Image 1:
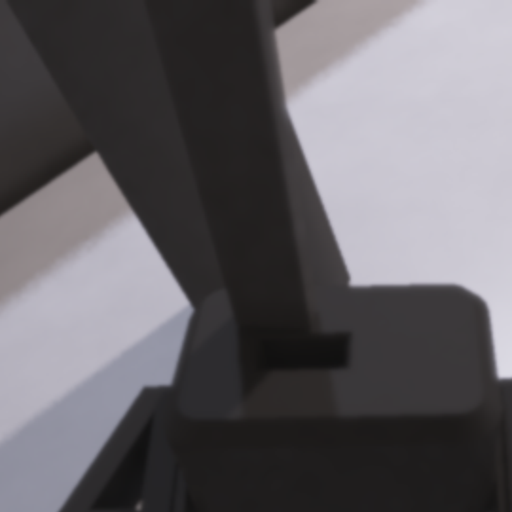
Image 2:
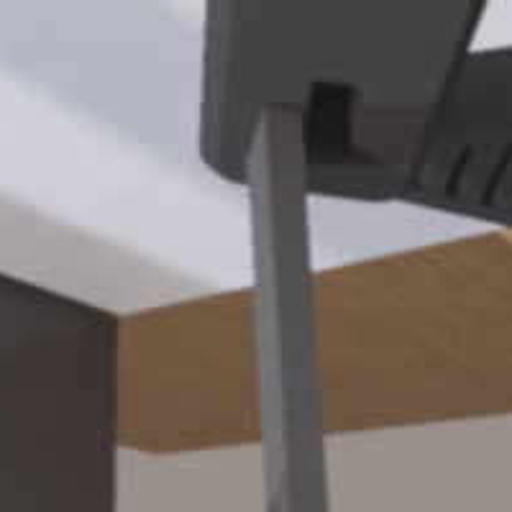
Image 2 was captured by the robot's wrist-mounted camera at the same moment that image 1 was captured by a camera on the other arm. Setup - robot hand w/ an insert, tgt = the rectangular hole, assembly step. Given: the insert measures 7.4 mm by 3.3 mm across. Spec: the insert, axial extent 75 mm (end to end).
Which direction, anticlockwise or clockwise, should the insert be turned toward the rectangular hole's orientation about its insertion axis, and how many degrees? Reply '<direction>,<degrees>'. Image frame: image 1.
anticlockwise,7

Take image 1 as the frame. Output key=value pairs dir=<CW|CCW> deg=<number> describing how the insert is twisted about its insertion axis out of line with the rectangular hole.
dir=CW deg=7

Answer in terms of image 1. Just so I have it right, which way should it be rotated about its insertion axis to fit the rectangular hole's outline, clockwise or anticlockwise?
Anticlockwise

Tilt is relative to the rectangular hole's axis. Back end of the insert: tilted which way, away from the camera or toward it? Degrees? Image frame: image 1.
Toward the camera, 4°

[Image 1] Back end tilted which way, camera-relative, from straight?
Toward the camera.

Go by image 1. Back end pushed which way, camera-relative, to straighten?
Away from the camera.

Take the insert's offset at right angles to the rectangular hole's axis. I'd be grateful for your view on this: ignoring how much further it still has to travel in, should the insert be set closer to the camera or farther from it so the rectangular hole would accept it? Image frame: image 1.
closer

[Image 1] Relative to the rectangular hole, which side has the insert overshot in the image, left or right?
Left

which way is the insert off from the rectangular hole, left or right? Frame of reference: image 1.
left

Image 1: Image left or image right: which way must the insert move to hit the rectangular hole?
Image right
